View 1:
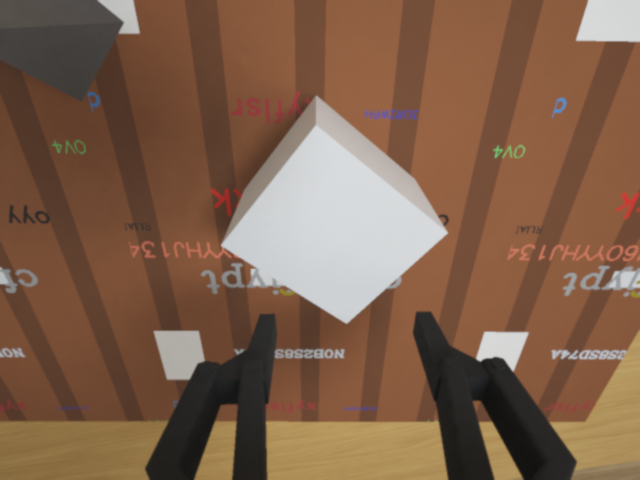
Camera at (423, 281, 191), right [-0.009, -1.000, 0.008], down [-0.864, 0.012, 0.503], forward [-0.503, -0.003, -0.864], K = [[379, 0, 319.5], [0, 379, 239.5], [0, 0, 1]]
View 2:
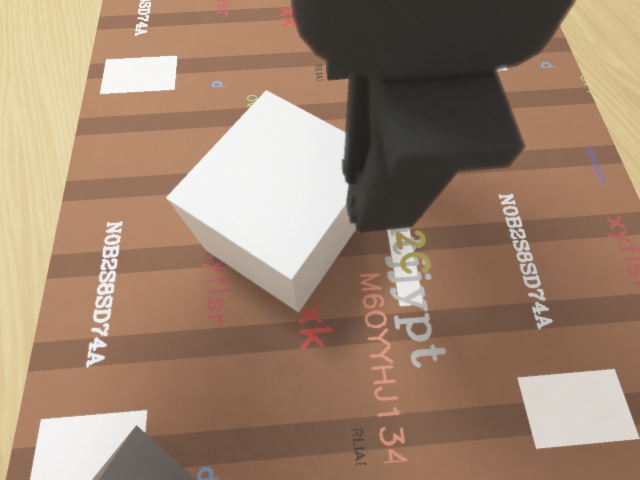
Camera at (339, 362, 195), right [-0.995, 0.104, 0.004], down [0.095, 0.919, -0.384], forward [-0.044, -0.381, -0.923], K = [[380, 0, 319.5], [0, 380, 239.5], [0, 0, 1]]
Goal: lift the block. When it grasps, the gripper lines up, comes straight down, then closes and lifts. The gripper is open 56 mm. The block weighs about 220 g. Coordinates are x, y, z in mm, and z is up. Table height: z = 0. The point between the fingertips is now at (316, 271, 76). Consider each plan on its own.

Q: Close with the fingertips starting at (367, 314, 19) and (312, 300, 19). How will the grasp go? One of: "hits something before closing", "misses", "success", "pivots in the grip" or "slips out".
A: slips out

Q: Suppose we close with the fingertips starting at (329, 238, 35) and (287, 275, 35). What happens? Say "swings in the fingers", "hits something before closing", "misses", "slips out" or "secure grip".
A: hits something before closing

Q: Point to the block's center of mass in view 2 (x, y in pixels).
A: (283, 207)
